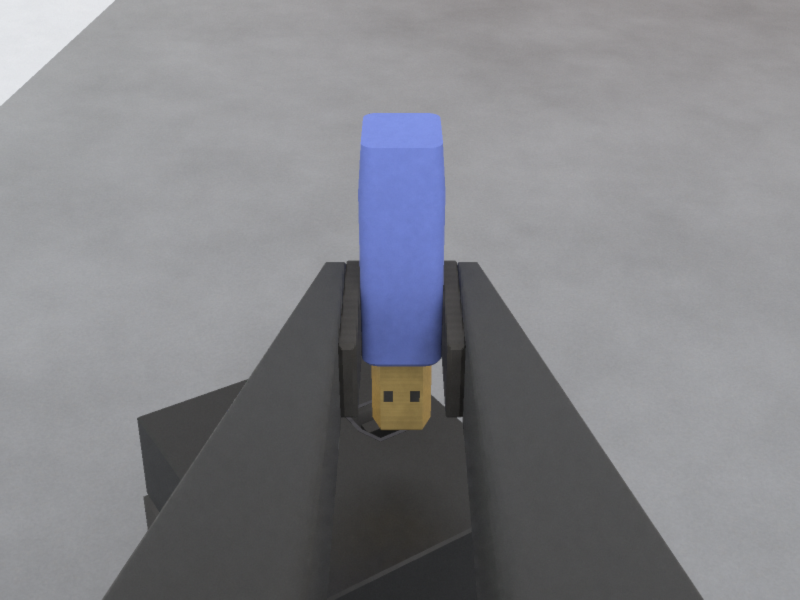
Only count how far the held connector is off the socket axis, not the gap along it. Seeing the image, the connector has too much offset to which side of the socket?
The right
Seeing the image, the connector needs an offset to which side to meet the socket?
The left
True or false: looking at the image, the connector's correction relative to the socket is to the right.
False
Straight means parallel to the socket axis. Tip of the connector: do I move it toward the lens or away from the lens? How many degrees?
Away from the lens, 3°
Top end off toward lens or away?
away
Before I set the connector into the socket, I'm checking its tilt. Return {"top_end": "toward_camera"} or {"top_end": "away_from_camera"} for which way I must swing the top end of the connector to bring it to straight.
{"top_end": "toward_camera"}
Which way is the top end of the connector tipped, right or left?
It's tipped left.
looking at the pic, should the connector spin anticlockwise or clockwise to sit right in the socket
anticlockwise
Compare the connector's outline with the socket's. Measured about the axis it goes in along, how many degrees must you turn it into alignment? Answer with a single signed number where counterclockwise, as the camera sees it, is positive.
+34 degrees
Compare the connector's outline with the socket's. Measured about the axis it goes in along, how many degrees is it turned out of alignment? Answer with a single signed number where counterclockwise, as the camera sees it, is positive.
-34 degrees
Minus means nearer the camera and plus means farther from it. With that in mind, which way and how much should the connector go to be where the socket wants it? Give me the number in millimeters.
+10 mm
